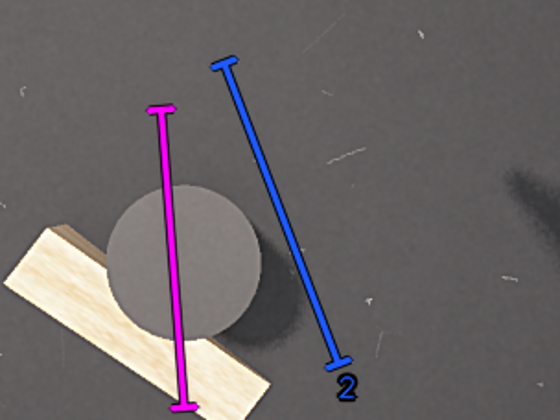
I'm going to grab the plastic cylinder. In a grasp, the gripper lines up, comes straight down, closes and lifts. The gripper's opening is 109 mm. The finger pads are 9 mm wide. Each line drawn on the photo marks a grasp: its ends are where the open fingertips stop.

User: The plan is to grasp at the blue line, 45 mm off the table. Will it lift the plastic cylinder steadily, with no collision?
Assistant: No
